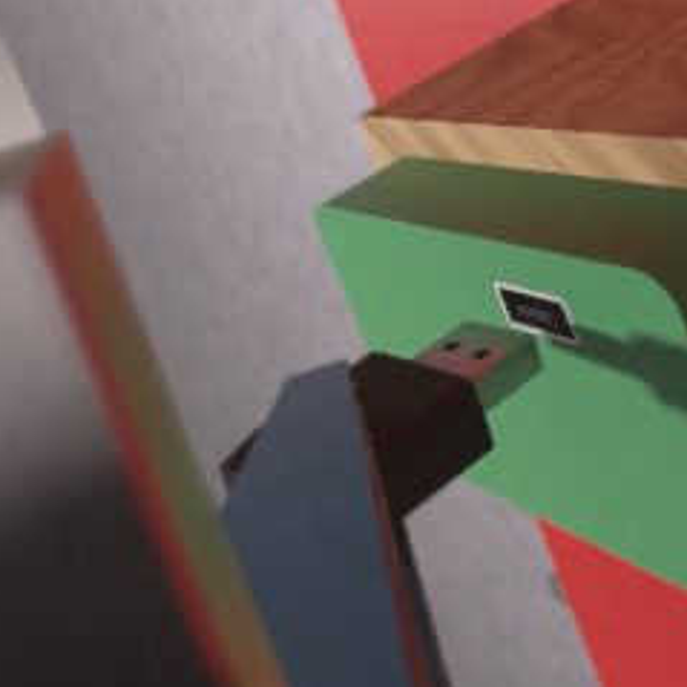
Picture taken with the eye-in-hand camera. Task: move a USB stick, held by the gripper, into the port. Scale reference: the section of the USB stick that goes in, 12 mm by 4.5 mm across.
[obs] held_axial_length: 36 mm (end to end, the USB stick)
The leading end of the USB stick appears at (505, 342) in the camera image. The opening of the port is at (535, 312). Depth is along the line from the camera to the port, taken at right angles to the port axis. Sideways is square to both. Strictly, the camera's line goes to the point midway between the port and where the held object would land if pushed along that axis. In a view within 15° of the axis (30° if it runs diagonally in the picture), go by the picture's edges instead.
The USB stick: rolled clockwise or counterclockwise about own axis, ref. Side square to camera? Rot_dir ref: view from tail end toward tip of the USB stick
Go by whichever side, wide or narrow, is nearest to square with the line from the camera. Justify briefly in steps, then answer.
Across its tip, its midline runs from (500, 326) to (511, 359)
Square to the camera, that would run from (494, 327) to (517, 359)
So it's rolled about 31° clockwise
Answer: Clockwise
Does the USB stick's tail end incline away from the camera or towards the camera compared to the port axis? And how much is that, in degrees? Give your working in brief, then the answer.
Tip at (505, 342)
20 mm back along its center line: (380, 433)
If it were straight, that would be at (373, 435)
The difference has a component of 6.0 px towards the camera
At about 3.02 px/mm, that's 6.0 / 3.02 = 2.0 mm
Its tail end leans asin(2.0 / 20) = 6° that way, so its tip points away from the camera
Answer: 6° towards
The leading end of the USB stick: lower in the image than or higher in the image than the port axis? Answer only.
Lower
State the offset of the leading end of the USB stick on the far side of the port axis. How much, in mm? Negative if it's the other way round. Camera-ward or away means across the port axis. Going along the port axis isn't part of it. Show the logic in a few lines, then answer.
Tip at (505, 342), port at (535, 312)
Gap along the axis ≈ 4.5 mm
Pushed straight in, it lands at (533, 323)
Its miss has a component of 8.2 px away from the camera
Scale that way ≈ 3.9 px/mm
Offset = 8.2 / 3.9 = 2.1 mm
Answer: +2.1
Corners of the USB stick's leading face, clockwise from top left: (467, 318), (535, 334), (546, 368), (478, 350)
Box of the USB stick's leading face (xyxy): [467, 318, 546, 368]
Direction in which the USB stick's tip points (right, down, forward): [0.76, -0.37, 0.54]
